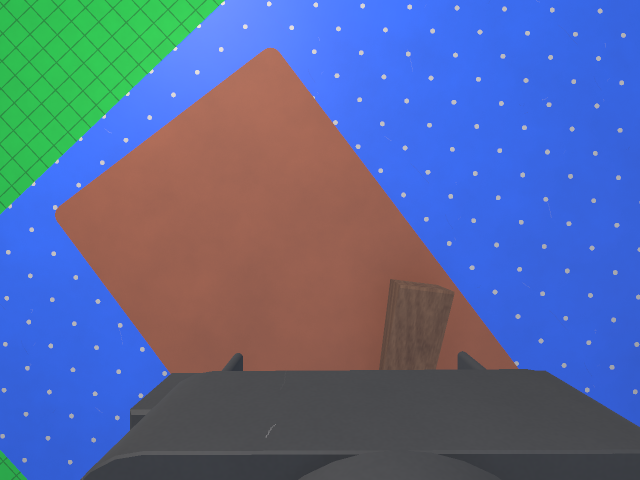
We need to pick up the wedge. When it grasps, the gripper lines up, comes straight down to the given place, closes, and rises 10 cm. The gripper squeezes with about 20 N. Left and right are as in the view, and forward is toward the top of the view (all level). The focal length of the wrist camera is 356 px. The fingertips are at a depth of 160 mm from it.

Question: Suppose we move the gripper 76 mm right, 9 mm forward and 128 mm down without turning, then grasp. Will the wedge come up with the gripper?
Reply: Yes.

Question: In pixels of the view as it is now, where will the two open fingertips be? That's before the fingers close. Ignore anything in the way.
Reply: [374, 299] and [493, 298]
